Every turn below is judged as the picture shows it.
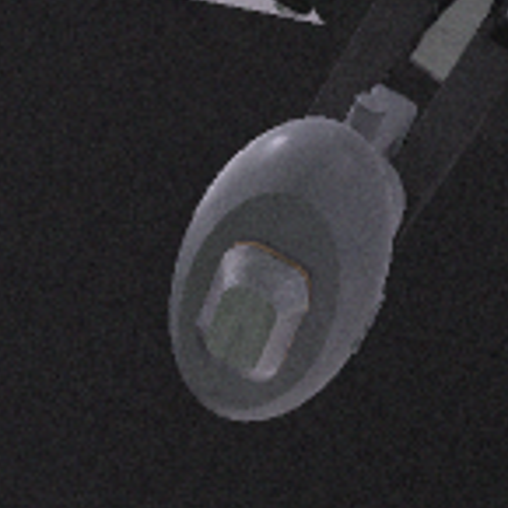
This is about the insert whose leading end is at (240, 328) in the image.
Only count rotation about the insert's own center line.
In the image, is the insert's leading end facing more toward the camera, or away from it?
Toward
